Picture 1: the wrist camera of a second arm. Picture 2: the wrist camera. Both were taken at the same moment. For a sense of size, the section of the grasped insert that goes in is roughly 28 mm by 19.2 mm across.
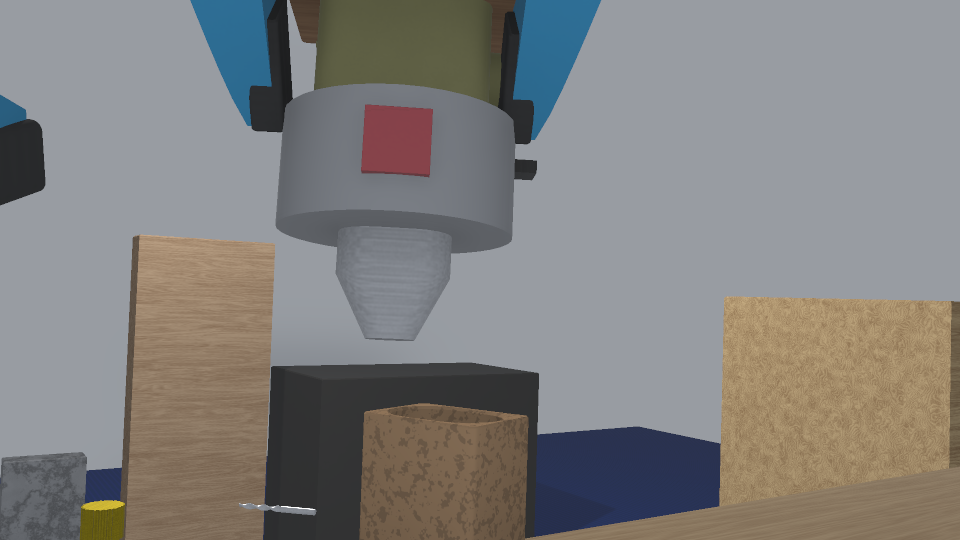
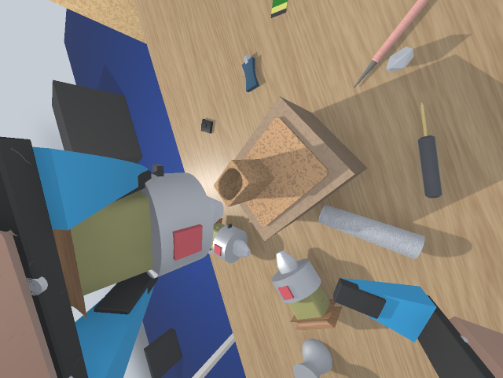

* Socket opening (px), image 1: (446, 413)
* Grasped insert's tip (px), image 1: (389, 339)
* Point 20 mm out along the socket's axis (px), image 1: (449, 335)
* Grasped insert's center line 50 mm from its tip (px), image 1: (400, 141)
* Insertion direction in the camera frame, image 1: [-0.03, 1.00, -0.03]
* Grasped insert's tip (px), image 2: (220, 209)
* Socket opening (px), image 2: (229, 184)
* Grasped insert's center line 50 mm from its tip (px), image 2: (150, 224)
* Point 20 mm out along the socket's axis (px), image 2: (211, 187)
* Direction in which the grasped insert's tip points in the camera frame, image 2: [0.71, -0.12, 0.69]
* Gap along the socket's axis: 19.1 mm
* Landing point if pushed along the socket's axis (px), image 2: (236, 204)
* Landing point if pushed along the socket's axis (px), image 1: (386, 418)
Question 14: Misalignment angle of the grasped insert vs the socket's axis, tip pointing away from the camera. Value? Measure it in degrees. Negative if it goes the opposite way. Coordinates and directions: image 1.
-6
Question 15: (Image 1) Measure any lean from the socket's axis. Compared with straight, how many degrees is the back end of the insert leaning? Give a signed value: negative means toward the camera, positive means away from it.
+6°
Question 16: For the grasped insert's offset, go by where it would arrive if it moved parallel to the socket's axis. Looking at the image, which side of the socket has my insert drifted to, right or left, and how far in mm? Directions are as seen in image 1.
Left, 14.8 mm
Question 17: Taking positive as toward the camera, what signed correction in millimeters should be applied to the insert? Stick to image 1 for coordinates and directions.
-9.9 mm
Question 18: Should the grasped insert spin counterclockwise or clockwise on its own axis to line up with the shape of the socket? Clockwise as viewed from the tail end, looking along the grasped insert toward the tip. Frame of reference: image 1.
Clockwise
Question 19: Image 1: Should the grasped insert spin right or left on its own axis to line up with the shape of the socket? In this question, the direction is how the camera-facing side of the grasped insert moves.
Left
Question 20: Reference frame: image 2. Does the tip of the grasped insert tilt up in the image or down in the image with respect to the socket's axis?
Down
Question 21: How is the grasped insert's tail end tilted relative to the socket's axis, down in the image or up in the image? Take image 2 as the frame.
Up
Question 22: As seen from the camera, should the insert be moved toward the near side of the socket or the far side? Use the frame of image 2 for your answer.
far
